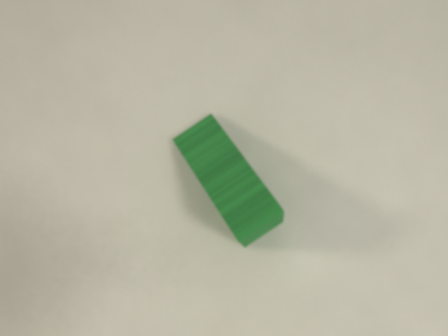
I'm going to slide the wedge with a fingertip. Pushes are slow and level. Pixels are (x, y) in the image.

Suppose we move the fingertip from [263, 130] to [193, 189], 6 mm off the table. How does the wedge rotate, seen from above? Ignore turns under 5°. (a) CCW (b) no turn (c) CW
a
